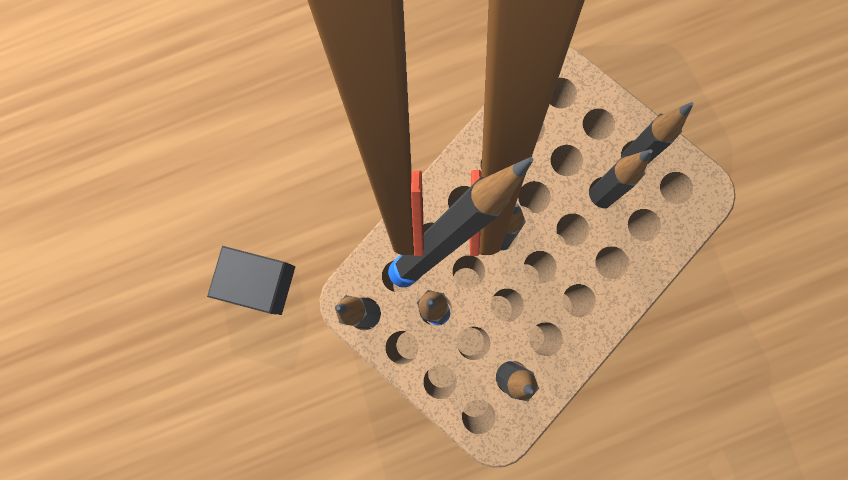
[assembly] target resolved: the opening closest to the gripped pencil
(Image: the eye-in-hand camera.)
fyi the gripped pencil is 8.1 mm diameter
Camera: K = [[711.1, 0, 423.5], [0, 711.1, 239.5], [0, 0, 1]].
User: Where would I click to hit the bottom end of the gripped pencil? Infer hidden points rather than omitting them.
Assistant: (402, 273)
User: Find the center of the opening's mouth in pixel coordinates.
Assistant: (398, 276)
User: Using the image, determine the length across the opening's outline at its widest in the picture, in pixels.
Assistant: 33
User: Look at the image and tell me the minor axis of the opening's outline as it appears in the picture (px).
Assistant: 32
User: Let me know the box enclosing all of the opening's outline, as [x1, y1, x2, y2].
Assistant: [381, 259, 414, 292]
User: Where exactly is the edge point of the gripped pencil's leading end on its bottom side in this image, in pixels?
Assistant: (402, 284)
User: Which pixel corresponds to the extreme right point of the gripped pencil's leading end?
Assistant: (413, 274)
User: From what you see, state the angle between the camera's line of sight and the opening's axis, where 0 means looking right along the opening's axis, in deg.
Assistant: 6.2
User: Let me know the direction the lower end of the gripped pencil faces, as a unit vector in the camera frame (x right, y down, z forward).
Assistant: [-0.26, 0.25, 0.93]
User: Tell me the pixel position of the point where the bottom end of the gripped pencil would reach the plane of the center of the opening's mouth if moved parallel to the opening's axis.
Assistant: (404, 275)
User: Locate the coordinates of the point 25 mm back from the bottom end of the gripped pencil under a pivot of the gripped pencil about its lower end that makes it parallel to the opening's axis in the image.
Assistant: (394, 265)
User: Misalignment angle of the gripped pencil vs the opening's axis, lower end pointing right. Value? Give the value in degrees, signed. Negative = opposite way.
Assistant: -17.5
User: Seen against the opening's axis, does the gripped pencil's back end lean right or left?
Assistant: right
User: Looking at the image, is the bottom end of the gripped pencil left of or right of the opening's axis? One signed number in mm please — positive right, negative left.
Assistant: 1.7
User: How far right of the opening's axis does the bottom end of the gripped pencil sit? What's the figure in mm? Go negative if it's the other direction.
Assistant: 1.7
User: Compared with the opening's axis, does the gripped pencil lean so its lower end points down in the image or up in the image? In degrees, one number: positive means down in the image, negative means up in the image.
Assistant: 7.5
